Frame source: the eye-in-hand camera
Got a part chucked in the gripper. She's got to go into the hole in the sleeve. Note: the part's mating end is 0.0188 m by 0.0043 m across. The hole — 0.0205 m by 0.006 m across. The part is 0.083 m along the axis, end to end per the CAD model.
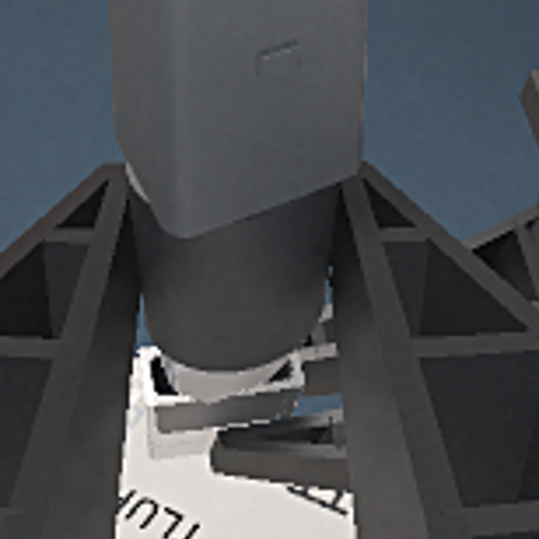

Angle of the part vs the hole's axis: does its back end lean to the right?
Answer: No

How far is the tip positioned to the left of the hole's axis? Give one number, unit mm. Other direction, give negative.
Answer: -2.5

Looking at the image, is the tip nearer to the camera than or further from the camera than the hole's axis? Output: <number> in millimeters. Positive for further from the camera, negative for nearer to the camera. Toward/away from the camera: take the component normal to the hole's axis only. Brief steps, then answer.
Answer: Tip at [235, 386], hole at [221, 367]
Gap along the axis ≈ 13.3 mm
Pushed straight in, it lands at [230, 414]
Its miss has a component of 45.0 px nearer to the camera
Scale that way ≈ 6.12 px/mm
Offset = 45.0 / 6.12 = 7.4 mm
=> -7.4

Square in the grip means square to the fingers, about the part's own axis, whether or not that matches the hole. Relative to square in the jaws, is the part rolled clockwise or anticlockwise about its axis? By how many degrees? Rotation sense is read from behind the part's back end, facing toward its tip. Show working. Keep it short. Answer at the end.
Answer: Across its tip, its midline runs from [205, 398] to [265, 374]
Square in the fingers, that would run from [202, 386] to [269, 386]
So it's rolled about 25° anticlockwise
=> 25° anticlockwise

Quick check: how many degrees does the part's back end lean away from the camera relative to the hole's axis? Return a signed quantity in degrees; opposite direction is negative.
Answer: 8

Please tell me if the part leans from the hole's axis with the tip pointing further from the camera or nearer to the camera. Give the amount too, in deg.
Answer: 8° nearer

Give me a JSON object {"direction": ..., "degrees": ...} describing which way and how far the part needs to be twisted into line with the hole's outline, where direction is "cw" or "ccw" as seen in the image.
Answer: {"direction": "cw", "degrees": 15}

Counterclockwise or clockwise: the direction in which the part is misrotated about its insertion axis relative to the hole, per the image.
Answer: counterclockwise

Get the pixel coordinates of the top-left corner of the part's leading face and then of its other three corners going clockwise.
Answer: [202, 392], [262, 368], [269, 380], [208, 404]

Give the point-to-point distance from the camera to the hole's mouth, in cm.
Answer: 16.4 cm

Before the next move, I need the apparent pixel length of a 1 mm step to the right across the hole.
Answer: 6.6

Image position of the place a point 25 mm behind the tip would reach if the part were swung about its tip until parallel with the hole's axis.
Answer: [247, 319]
